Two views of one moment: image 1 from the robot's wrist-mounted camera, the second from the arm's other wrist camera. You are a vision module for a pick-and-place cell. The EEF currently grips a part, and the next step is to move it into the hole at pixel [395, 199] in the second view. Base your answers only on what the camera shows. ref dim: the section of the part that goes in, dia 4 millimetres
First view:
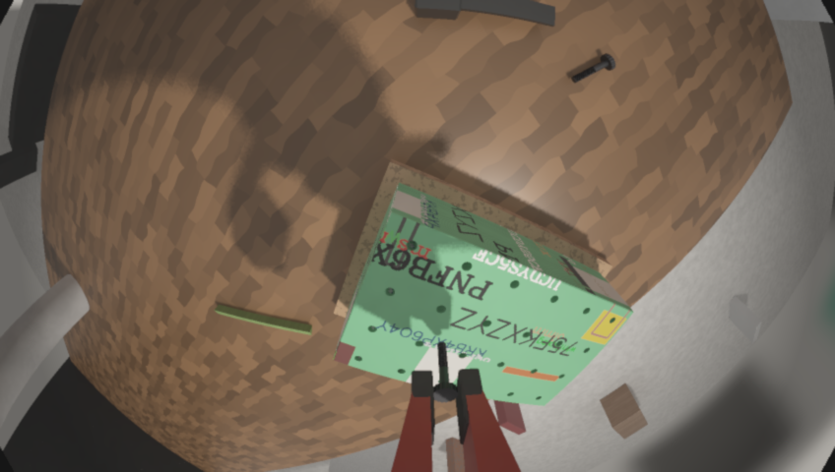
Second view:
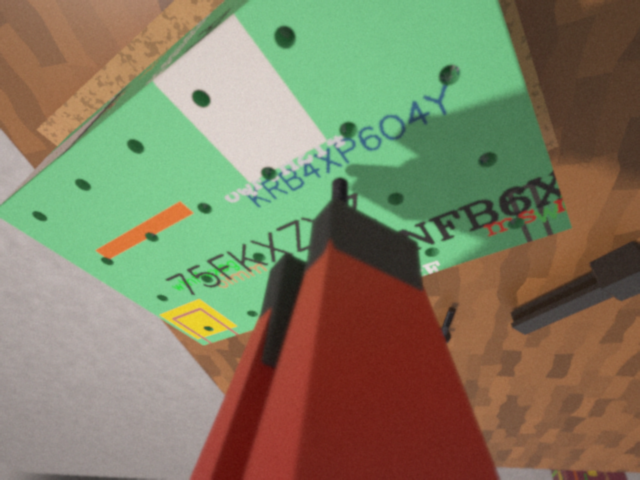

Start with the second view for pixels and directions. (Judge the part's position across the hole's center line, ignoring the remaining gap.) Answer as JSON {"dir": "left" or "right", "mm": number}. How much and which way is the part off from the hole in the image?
{"dir": "left", "mm": 13.3}
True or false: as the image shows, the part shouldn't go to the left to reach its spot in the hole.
True
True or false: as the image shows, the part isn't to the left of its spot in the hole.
False
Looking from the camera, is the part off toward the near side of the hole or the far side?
Near side
